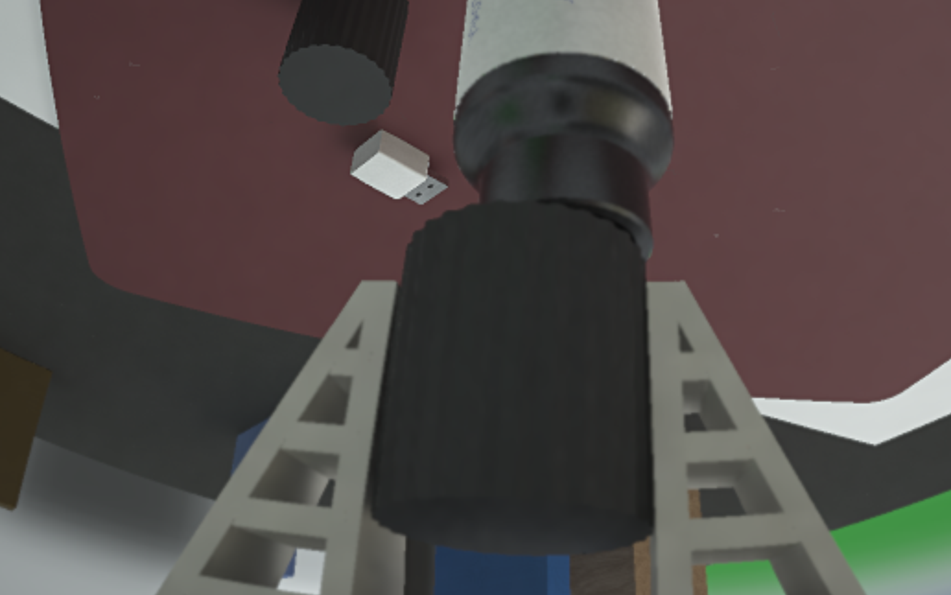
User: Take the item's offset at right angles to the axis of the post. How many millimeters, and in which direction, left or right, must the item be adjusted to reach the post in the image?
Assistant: 4.5 mm, right

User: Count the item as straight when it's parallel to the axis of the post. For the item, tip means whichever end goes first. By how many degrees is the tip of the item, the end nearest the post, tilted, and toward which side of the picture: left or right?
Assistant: 1.9° to the right

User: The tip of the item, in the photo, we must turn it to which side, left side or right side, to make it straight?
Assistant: left

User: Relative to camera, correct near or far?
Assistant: Far
